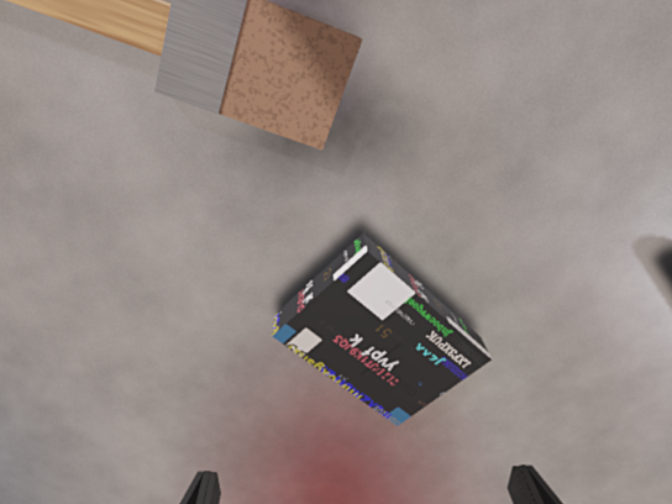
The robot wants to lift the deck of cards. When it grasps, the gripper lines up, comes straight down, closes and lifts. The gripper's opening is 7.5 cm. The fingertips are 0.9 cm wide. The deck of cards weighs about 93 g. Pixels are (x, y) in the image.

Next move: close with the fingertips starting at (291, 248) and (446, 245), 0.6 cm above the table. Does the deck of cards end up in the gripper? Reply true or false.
false
